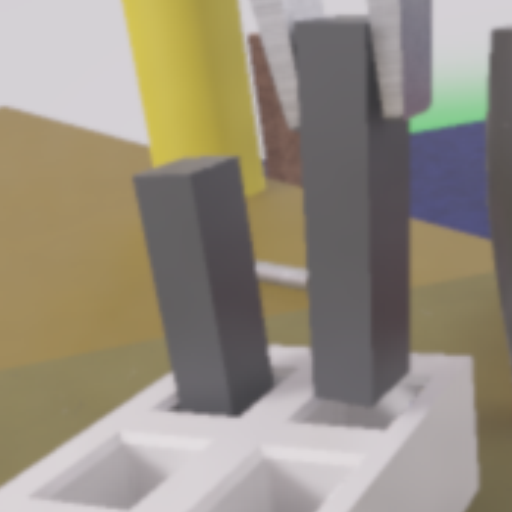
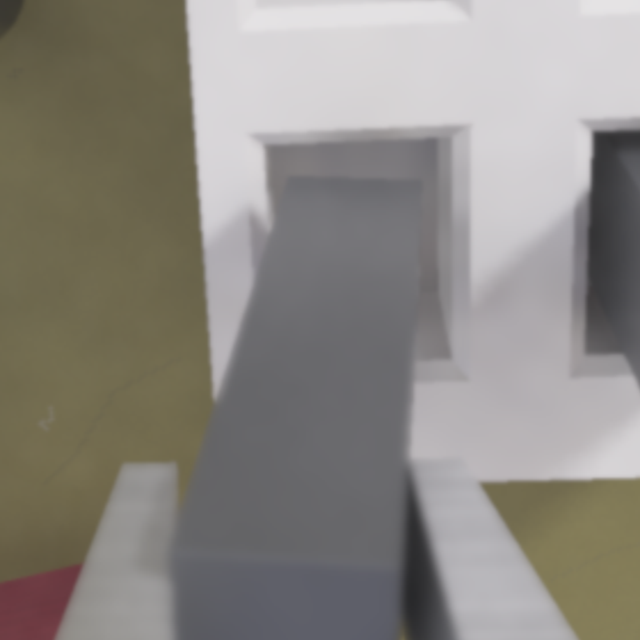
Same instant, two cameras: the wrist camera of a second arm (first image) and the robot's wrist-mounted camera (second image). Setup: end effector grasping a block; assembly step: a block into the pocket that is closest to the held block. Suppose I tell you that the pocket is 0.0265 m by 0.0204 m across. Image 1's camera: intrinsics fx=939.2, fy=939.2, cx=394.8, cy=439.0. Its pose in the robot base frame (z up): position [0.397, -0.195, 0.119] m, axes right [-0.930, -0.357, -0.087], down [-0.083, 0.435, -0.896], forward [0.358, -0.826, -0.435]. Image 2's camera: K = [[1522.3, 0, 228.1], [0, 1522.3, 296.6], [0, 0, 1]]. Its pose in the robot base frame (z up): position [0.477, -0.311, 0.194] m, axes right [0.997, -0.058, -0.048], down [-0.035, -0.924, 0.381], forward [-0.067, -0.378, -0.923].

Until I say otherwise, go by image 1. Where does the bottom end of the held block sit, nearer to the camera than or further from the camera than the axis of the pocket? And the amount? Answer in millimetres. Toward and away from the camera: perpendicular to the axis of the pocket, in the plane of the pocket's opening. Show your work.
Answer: Image 1: tip at (362, 385), pocket at (362, 398)
Image 2: tip at (353, 266), pocket at (360, 260)
Let g be the gap along the axis, d the offset away from image 1's camera, and s the offset to the right in image 1
s ≈ 0.5 mm
In image 1 it looks 2.9 mm out along the axis: 0.92 g + 0.39 d = 2.9
In image 2 it looks 0.5 mm out along the axis: 0.36 g + 0.87 d + 0.35 s = 0.5
Solving: g = 3.6 mm, d = -1.1 mm
=> nearer, 1.1 mm

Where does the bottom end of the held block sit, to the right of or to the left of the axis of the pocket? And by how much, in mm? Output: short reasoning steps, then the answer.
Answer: Tip at (362, 385), pocket at (362, 398)
Gap along the axis ≈ 3.6 mm
Pushed straight in, it lands at (364, 399)
Its miss has a component of 2.4 px to the right
Scale that way ≈ 4.45 px/mm
Offset = 2.4 / 4.45 = 0.5 mm
=> right, 0.5 mm

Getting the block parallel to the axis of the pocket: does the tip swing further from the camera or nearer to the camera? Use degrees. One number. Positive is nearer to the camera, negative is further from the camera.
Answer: +2

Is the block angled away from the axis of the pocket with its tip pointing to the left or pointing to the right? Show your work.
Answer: Tip at (362, 385)
50 mm back along its center line: (357, 154)
If it were straight, that would be at (337, 154)
The difference has a component of 19.6 px to the right
At about 5.03 px/mm, that's 19.6 / 5.03 = 3.9 mm
Its back end leans asin(3.9 / 50) = 4° that way, so its tip points to the left
=> left

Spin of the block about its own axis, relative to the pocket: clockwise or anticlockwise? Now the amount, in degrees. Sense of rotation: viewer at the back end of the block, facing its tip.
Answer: clockwise, 3 degrees

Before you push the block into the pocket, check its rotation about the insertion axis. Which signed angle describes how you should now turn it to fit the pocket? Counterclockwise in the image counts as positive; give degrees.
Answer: +3°
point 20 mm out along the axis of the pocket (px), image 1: (352, 313)
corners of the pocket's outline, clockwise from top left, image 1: (295, 419), (344, 373), (424, 378), (382, 426)
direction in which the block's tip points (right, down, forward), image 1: [0.01, 0.89, 0.46]
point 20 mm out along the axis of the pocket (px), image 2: (367, 334)
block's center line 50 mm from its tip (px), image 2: (314, 499)
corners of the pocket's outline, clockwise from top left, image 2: (262, 149), (453, 141), (454, 366), (274, 372)
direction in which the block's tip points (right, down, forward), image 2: [0.13, -0.38, 0.91]
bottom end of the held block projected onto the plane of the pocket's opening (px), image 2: (352, 255)

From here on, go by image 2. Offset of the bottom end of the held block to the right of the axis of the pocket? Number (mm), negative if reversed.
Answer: -0.9

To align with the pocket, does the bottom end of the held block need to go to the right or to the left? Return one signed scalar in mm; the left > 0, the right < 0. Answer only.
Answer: -0.9
